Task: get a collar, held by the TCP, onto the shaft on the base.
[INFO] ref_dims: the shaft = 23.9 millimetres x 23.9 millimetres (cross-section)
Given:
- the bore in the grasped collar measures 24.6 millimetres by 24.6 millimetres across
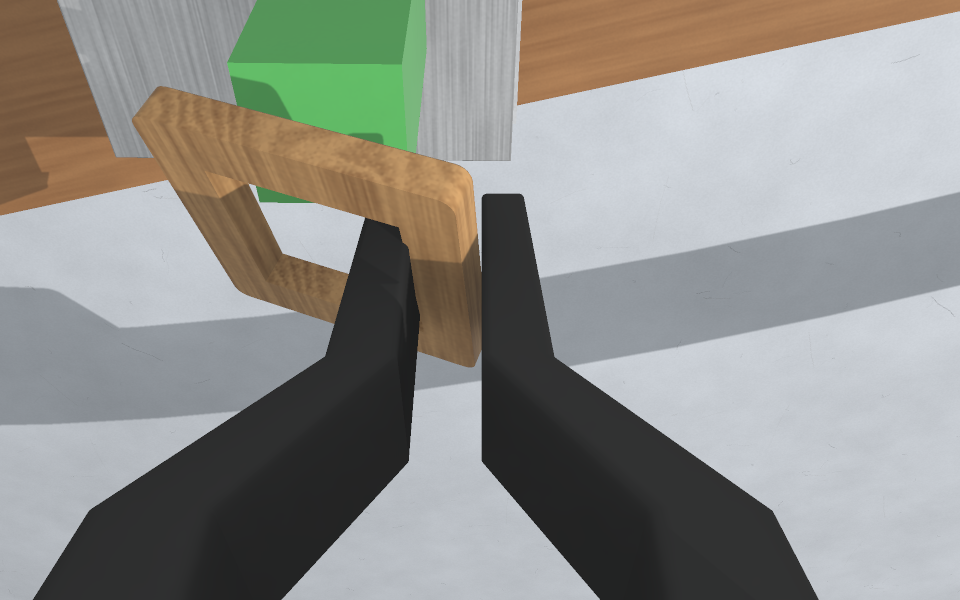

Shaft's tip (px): (325, 138)
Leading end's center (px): (340, 226)
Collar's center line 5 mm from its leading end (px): (323, 257)
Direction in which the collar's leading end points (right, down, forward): [0.36, -0.82, 0.45]
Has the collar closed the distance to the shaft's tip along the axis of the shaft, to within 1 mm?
No
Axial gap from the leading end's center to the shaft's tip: 21.0 mm
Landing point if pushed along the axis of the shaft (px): (359, 136)
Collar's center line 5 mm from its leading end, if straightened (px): (335, 252)
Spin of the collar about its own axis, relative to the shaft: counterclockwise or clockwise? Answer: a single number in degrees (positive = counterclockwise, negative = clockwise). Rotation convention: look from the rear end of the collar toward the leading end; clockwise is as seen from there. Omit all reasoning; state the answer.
+0.6
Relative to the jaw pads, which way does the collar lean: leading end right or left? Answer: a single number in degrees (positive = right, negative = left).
+20.9
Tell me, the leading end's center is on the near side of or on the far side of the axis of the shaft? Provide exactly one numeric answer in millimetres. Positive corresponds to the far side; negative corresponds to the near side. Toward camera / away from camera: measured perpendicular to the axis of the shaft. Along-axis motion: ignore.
-1.8
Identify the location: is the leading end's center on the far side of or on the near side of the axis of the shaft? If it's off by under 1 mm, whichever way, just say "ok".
Near side
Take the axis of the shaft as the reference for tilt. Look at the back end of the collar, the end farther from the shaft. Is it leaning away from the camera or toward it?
Away
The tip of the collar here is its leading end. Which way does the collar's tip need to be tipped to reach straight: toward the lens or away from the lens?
Away from the lens, by 22.1°.
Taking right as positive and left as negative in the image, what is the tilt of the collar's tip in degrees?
14.9°
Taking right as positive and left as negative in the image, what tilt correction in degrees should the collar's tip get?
-14.9°
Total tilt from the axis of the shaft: 26.5 degrees
